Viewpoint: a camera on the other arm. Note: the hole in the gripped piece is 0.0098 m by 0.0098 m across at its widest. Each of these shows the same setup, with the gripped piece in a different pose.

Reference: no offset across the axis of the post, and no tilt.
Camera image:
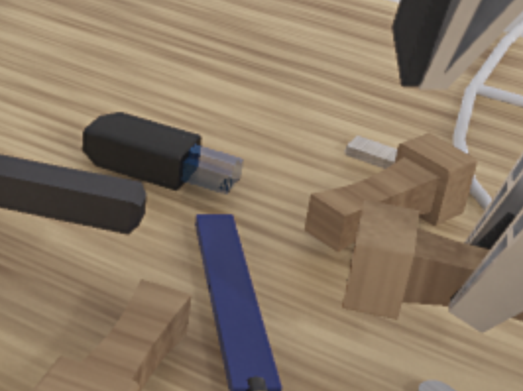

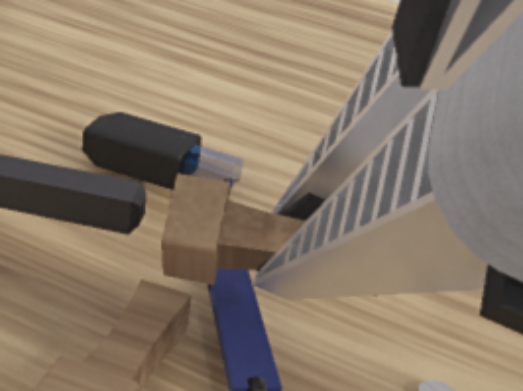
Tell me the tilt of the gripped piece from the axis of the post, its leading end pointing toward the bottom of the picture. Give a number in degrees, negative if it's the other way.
2
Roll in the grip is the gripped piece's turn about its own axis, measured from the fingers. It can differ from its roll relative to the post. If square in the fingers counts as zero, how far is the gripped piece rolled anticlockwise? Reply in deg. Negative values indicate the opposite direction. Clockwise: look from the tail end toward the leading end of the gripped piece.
0
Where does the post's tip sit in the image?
[142, 210]
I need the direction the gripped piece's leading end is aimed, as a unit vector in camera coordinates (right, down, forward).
[-0.97, -0.17, 0.16]
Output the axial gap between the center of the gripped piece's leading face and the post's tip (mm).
7

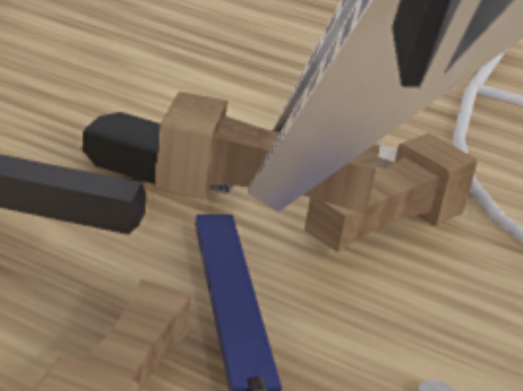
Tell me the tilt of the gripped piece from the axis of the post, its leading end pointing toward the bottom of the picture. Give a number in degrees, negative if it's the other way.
0
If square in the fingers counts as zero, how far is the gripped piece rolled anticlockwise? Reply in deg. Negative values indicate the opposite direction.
-6
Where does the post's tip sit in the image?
[142, 210]
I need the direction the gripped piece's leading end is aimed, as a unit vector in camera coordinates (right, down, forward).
[-0.96, -0.20, 0.20]
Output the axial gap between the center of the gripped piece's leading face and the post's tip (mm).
0

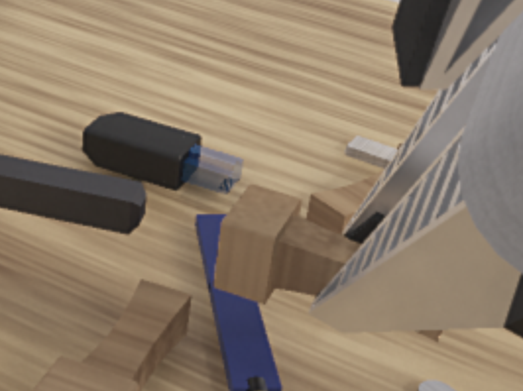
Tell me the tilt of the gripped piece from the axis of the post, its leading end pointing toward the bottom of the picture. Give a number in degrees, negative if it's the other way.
-6
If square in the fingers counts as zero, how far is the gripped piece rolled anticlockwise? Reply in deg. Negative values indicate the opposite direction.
-25
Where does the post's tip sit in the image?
[142, 210]
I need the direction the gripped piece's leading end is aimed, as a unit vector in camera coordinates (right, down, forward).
[-0.90, -0.29, 0.33]
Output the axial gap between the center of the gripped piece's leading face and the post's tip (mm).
23

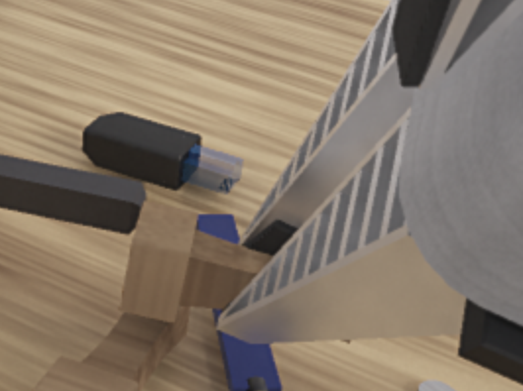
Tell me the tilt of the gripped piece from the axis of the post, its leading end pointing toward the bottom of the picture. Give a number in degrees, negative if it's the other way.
0
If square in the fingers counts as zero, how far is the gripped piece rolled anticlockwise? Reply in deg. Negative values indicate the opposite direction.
-31
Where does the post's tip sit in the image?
[142, 210]
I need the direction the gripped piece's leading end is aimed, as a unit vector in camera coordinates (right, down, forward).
[-0.98, -0.21, 0.06]
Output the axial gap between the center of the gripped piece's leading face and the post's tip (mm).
3

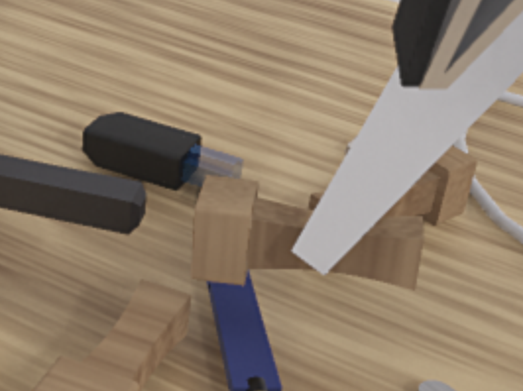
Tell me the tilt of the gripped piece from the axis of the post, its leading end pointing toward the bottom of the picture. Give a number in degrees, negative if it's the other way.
5
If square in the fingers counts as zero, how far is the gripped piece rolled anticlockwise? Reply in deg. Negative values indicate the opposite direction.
28
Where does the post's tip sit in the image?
[142, 210]
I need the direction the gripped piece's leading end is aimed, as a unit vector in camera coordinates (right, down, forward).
[-0.98, -0.12, 0.17]
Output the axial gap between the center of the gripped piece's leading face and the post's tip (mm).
14

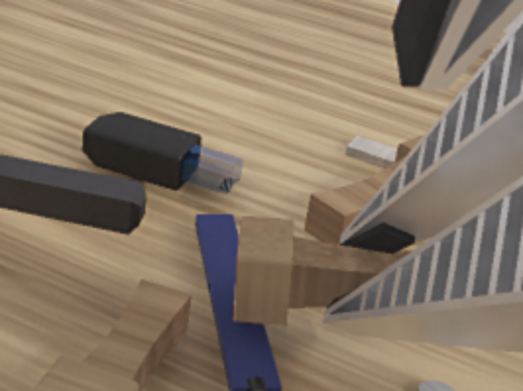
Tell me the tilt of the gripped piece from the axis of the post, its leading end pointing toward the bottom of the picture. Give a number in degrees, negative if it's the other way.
7
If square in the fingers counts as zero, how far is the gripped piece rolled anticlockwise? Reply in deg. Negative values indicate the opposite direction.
-31
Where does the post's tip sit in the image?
[142, 210]
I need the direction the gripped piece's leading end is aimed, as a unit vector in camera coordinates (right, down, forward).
[-0.99, -0.08, 0.13]
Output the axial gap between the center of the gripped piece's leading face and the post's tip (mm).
25
